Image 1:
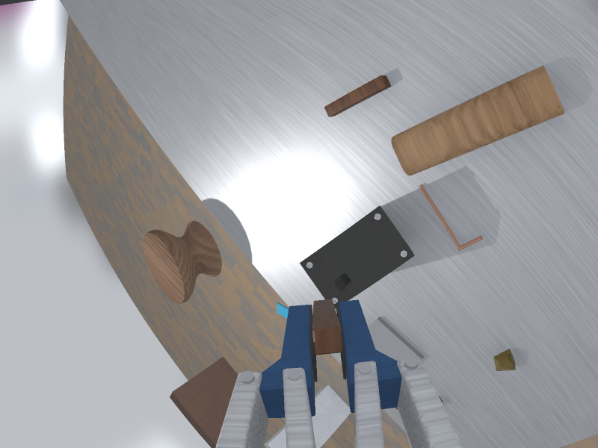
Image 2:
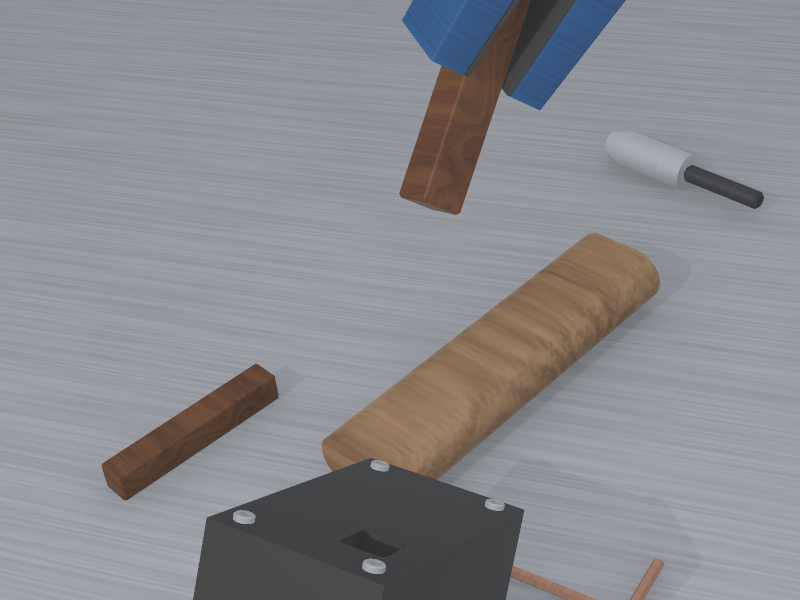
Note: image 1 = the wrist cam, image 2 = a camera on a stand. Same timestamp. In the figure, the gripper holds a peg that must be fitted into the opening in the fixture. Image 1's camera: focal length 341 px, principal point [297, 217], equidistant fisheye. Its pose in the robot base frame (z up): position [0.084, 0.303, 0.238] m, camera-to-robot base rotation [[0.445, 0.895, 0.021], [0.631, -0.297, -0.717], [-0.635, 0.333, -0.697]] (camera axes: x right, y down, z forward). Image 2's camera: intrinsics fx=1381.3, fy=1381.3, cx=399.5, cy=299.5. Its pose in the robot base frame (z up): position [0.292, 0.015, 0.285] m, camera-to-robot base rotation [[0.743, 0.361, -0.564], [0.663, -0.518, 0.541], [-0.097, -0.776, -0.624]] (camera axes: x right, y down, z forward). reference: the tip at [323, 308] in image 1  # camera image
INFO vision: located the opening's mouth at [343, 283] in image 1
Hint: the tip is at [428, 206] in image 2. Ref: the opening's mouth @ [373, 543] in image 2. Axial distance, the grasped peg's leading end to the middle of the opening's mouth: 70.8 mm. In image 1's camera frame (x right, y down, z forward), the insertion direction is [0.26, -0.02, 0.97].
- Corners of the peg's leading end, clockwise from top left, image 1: [314, 301], [331, 300], [332, 316], [316, 317]
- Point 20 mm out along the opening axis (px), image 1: [339, 289]
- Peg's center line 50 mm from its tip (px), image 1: [326, 334]
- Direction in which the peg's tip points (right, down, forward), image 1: [0.05, 0.08, 1.00]
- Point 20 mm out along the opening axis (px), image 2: [391, 451]
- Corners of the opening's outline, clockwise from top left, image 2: [337, 541], [363, 529], [408, 545], [383, 558]
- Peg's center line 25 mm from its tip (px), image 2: [468, 86]
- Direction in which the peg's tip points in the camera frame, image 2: [-0.31, 0.95, -0.01]
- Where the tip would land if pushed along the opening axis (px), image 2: [365, 540]
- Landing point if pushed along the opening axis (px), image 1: [342, 280]

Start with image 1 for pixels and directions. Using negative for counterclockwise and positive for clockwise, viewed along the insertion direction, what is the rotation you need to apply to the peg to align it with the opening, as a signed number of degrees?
-30°

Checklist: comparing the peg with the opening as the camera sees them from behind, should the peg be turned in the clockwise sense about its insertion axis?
No

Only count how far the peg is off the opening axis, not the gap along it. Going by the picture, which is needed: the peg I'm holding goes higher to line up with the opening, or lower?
lower

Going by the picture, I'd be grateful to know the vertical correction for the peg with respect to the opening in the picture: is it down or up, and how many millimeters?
Down, 1.6 mm

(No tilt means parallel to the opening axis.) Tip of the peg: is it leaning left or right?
Left.

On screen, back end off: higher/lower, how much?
Higher, 6°

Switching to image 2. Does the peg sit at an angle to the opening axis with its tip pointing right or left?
Left

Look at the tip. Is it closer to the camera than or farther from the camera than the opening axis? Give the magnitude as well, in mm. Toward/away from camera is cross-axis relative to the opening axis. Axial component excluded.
Farther, 0.8 mm
